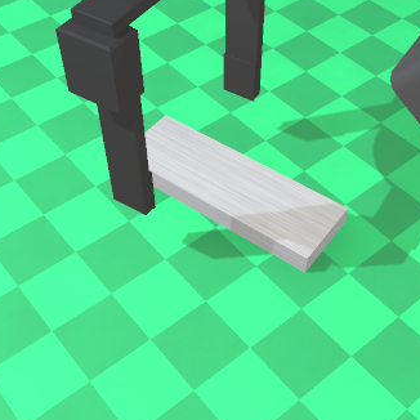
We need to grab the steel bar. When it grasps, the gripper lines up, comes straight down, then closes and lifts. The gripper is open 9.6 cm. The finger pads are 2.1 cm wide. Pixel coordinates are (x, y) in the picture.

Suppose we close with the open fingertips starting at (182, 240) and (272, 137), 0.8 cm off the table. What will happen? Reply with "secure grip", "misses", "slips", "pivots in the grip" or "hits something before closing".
secure grip
